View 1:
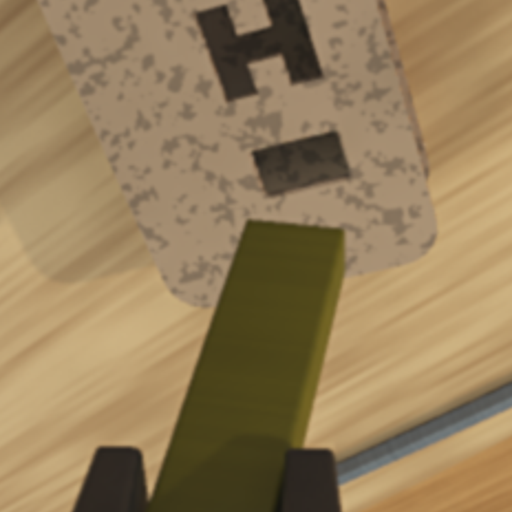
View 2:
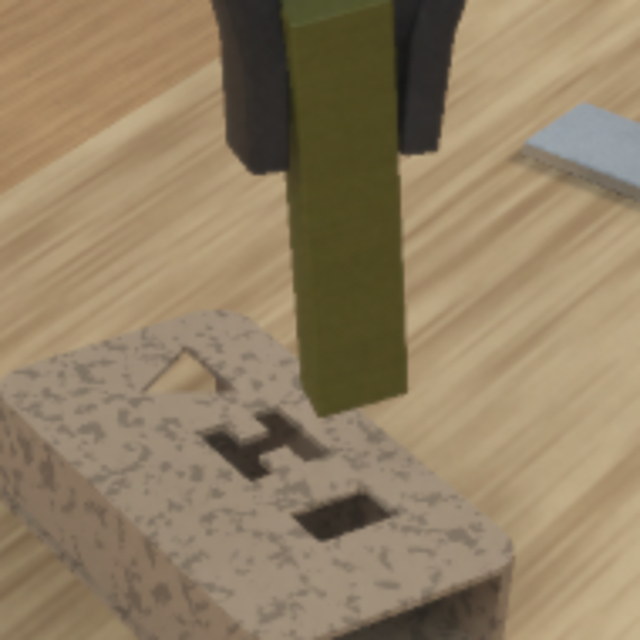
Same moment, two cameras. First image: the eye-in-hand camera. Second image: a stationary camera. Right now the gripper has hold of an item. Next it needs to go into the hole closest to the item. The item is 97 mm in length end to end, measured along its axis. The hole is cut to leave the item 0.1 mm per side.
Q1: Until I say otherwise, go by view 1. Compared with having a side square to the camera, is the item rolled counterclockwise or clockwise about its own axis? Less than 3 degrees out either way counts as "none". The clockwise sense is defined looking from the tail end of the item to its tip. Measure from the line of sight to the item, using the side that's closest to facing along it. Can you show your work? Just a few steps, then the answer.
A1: Across its tip, its midline runs from [247, 240] to [346, 250]
Square to the camera, that would run from [248, 231] to [344, 259]
So it's rolled about 14° counterclockwise
=> Counterclockwise
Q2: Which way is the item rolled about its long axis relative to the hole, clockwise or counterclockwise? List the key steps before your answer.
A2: Across its tip, its midline runs from [247, 240] to [346, 250]
Matched to the hole, that would run from [250, 250] to [344, 240]
So it's rolled about 16° clockwise
=> Clockwise
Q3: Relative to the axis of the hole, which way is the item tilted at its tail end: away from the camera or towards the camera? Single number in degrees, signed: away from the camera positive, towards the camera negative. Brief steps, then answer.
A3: Tip at [296, 245]
50 mm back along its center line: [240, 437]
If it were straight, that would be at [288, 420]
The difference has a component of 24.0 px away from the camera
At about 4.23 px/mm, that's 24.0 / 4.23 = 5.7 mm
Its tail end leans asin(5.7 / 50) = 7° that way, so its tip points towards the camera
=> 7
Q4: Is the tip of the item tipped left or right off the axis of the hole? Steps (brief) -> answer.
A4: Tip at [296, 245]
50 mm back along its center line: [240, 437]
If it were straight, that would be at [288, 420]
The difference has a component of 47.4 px left
At about 5.97 px/mm, that's 47.4 / 5.97 = 7.9 mm
Its tail end leans asin(7.9 / 50) = 9° that way, so its tip points right
=> Right
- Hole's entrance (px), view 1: [300, 165]
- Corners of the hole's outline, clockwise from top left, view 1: [248, 152], [336, 131], [351, 177], [265, 197]
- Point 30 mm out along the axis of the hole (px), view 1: [296, 241]
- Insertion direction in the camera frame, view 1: [0.00, -0.63, 0.78]
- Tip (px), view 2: [354, 389]
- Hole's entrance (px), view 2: [343, 512]
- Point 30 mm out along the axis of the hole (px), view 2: [354, 394]
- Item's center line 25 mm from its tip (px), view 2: [349, 296]
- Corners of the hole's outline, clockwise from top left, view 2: [288, 511], [364, 484], [398, 513], [320, 541]
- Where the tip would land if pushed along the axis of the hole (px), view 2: [343, 512]
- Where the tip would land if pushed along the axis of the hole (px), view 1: [300, 165]
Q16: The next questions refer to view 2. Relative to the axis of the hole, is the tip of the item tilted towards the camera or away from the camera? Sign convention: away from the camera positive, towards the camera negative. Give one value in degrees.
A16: 9
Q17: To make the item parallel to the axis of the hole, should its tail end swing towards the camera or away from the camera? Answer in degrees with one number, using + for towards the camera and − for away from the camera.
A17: -9
